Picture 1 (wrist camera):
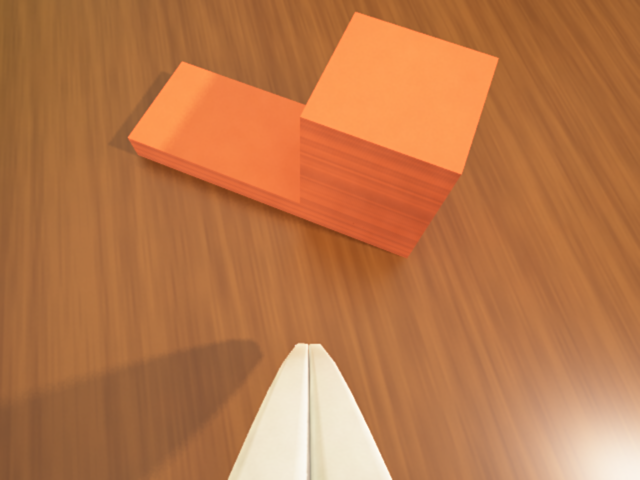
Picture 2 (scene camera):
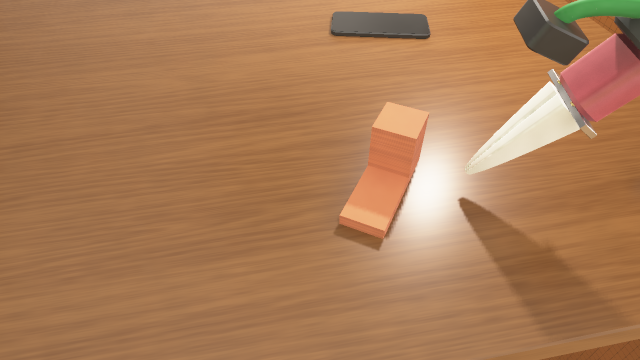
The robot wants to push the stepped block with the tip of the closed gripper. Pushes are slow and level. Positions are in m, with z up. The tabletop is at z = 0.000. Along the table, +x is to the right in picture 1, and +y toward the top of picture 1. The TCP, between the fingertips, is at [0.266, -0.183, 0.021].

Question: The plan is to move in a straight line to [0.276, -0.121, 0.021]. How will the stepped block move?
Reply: It slides along with almost no turn.

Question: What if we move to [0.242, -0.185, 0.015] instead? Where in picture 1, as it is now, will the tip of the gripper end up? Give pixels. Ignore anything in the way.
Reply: [237, 358]

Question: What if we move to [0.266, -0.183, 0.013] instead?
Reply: [308, 354]
